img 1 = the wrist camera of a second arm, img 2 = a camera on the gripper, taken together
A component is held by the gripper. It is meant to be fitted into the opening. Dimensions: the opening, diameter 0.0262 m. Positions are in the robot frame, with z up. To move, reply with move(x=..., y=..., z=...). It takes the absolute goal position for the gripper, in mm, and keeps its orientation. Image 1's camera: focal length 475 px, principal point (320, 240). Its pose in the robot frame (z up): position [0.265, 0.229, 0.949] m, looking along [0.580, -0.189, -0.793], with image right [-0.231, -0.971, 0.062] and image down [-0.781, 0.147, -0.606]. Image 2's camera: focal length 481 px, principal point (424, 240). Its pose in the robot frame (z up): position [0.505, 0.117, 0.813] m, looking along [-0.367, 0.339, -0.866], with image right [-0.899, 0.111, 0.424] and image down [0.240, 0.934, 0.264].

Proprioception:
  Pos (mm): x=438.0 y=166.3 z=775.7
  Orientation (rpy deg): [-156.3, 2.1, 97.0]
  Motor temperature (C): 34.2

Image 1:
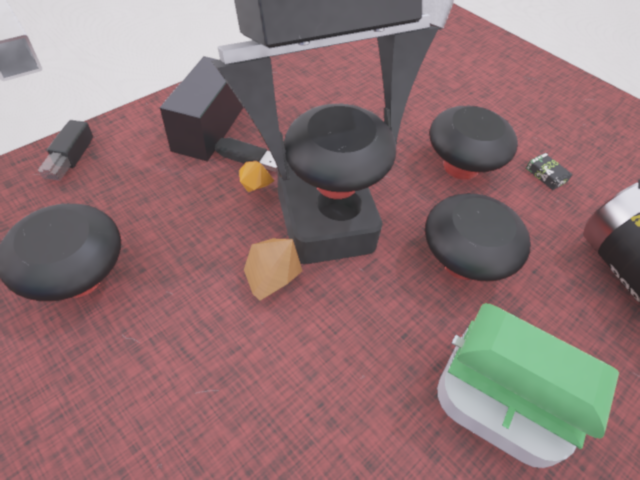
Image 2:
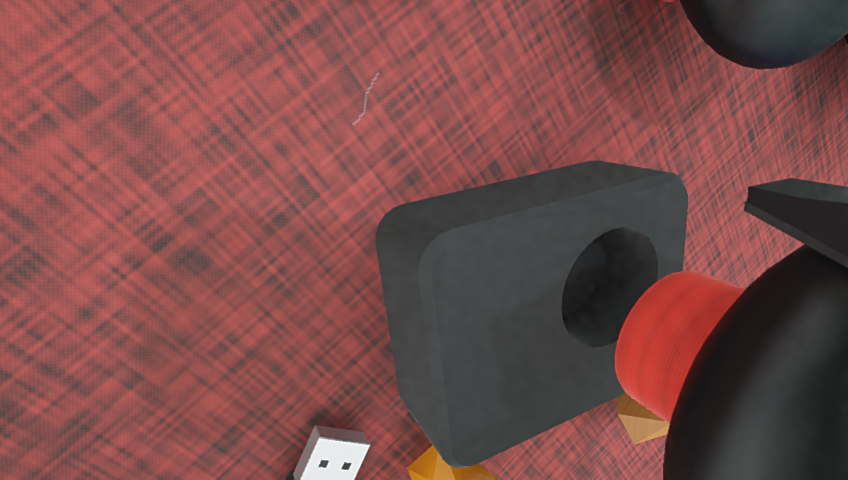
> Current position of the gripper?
x=438.0 y=166.3 z=775.7
